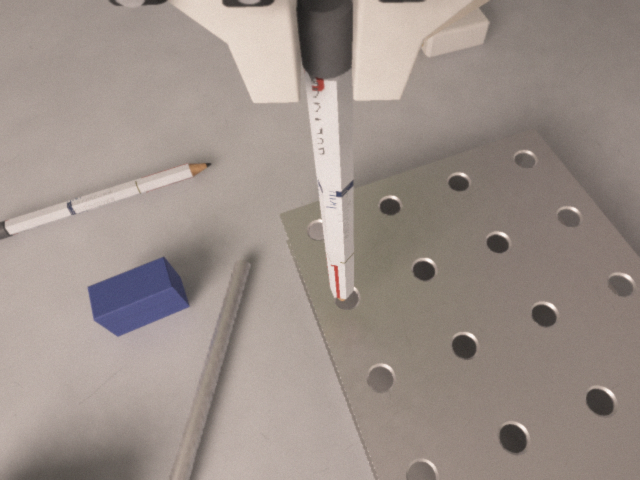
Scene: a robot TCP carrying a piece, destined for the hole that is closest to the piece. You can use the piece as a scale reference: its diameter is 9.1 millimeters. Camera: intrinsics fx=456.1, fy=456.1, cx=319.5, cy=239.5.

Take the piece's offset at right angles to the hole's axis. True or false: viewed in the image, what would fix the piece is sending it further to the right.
True
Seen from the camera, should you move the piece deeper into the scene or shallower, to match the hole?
Deeper
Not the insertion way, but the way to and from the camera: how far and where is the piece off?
5.1 mm too close to the camera
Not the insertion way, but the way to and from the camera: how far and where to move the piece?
5.1 mm farther from the camera
